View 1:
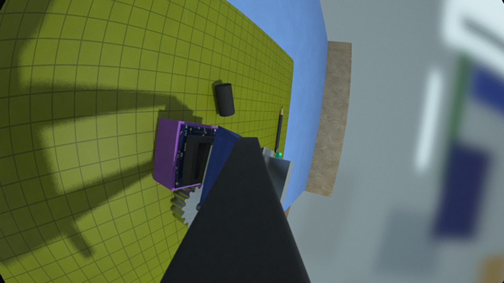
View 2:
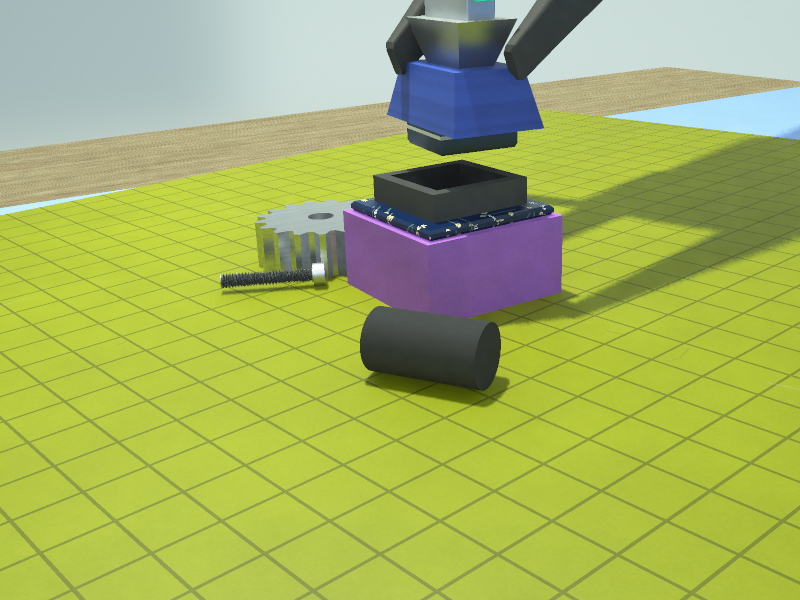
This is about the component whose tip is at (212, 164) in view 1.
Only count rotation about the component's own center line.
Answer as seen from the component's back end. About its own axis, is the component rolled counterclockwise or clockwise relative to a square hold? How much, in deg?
32° clockwise
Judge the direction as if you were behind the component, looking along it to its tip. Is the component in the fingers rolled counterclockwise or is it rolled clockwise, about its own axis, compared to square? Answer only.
clockwise
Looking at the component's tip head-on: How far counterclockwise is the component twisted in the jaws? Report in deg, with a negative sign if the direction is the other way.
+32
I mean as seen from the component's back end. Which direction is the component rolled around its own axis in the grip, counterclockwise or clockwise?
clockwise
